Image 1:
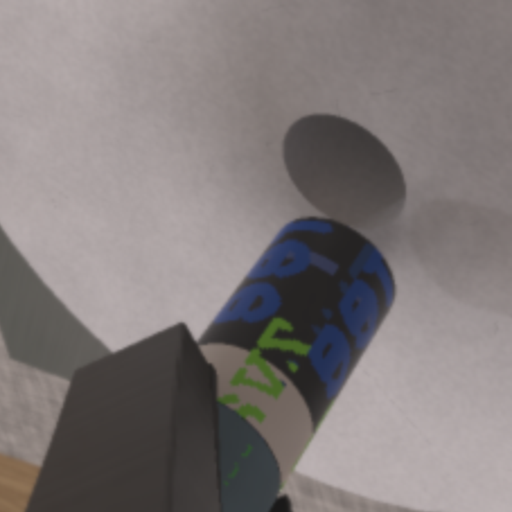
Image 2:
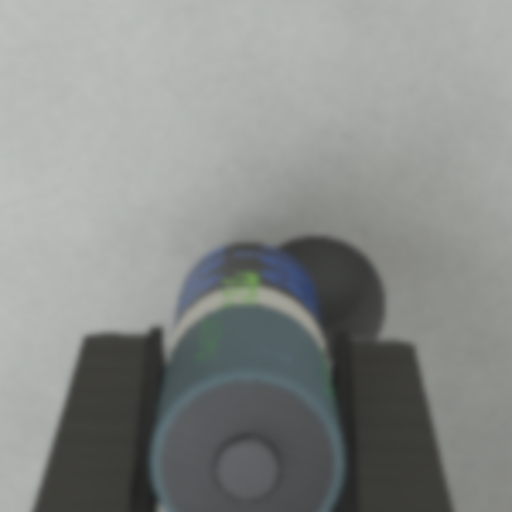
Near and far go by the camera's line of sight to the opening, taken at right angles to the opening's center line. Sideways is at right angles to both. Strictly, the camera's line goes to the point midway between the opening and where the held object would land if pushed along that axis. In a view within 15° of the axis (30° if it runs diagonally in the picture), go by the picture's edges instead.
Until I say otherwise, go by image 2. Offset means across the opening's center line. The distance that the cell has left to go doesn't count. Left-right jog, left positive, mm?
-7.2 mm
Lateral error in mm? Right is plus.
-7.2 mm
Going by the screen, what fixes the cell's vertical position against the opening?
Bring it lower
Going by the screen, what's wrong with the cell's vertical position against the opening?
It's high
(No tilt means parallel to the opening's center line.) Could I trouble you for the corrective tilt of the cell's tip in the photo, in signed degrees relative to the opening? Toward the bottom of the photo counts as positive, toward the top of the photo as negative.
+5°
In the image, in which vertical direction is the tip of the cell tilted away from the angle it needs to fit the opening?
Up
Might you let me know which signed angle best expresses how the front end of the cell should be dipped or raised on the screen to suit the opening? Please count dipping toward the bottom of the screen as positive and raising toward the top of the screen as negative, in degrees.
+5°
